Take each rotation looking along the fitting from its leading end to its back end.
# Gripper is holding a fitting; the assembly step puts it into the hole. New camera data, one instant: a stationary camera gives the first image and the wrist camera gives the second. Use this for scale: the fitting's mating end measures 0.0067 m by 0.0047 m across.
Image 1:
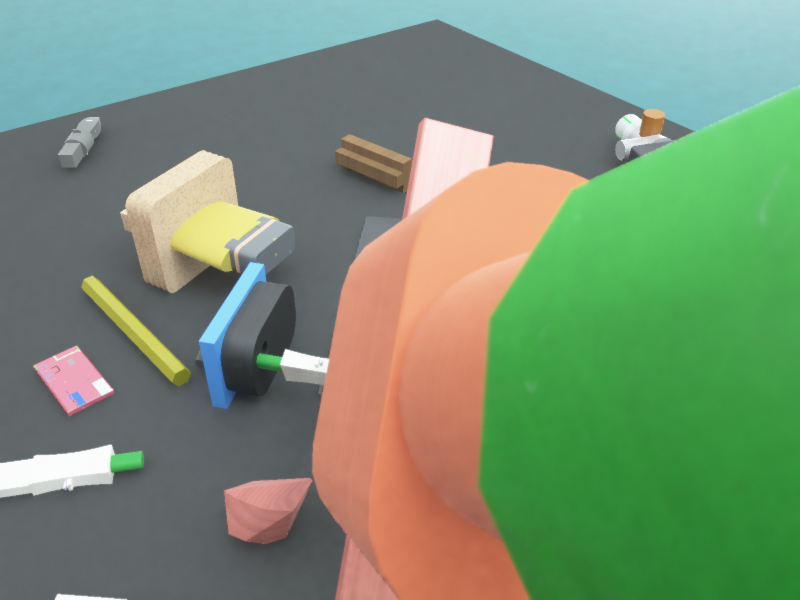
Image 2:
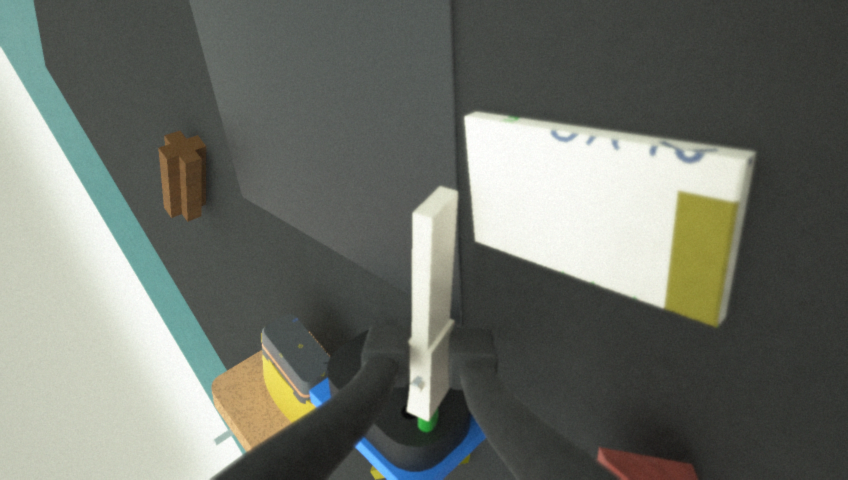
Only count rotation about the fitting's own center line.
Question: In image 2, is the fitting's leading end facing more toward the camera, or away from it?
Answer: away
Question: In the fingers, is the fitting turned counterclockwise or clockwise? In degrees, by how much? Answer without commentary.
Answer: counterclockwise, 26°
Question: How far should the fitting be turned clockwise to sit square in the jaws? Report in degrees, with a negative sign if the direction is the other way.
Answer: 26
